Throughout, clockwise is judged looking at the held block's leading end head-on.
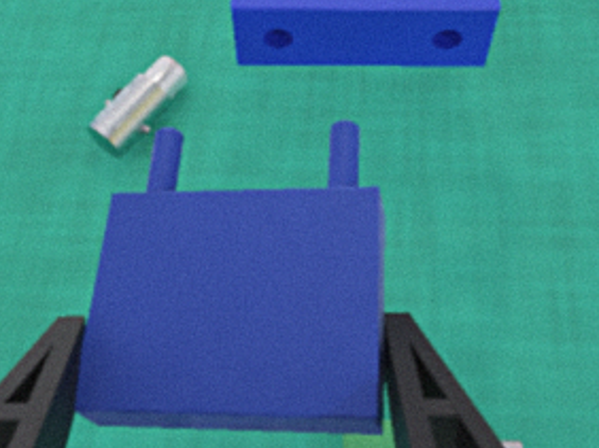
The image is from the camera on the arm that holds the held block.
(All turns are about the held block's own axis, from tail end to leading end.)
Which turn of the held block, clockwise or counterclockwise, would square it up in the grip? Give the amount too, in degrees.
counterclockwise, 10°
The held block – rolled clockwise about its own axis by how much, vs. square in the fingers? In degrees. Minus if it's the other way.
10
